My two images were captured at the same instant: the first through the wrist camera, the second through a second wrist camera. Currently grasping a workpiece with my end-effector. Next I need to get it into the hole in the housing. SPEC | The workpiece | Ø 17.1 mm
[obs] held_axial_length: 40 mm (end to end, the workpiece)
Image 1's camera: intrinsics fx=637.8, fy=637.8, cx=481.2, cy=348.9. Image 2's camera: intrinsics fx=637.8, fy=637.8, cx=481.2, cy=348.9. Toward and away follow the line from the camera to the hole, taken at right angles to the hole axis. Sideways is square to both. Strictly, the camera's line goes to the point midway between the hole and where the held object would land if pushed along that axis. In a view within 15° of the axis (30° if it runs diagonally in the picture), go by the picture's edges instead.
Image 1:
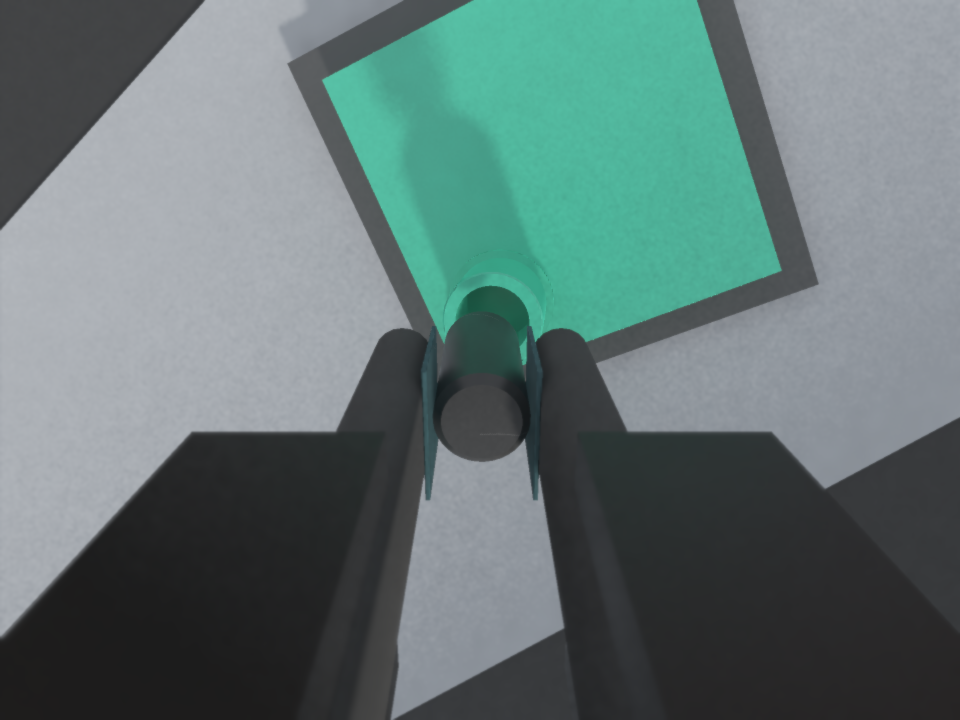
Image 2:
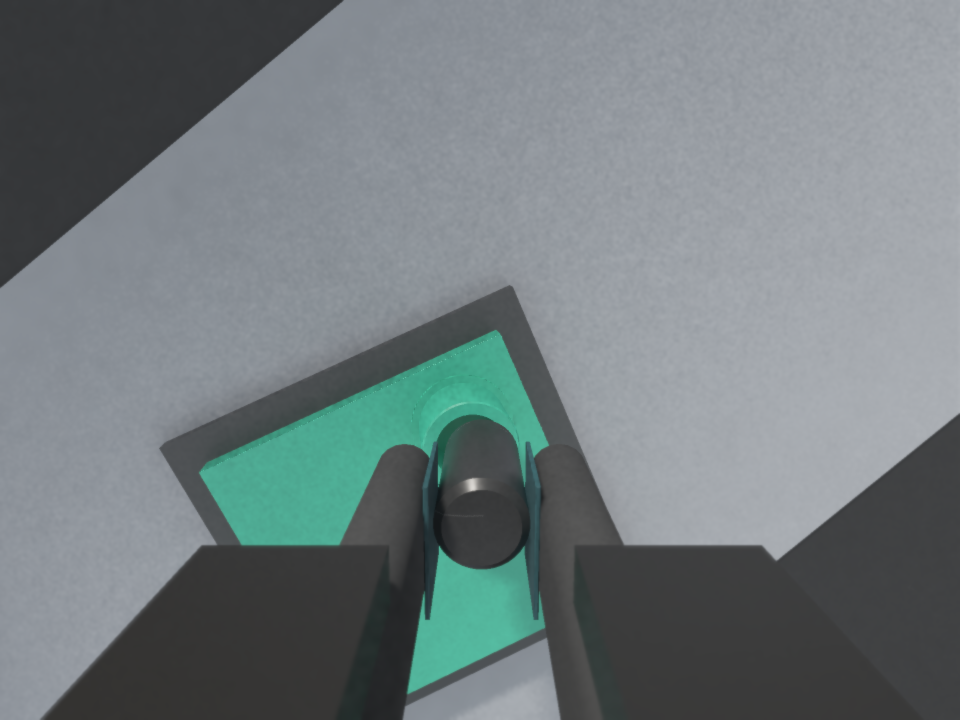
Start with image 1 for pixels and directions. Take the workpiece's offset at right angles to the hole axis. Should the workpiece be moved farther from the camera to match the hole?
No

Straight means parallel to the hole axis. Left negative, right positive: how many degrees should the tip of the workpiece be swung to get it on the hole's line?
8°

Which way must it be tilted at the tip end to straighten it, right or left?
right

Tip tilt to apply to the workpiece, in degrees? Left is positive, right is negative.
-8°
